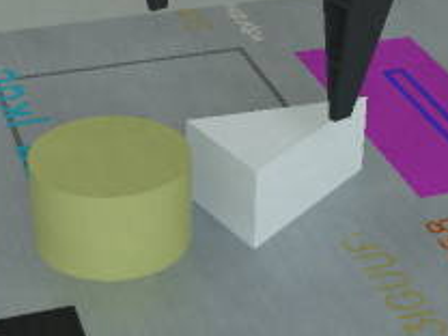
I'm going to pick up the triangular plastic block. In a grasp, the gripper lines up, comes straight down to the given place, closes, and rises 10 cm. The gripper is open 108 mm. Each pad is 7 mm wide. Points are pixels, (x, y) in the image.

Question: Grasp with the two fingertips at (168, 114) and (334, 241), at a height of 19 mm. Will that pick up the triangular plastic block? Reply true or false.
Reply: true
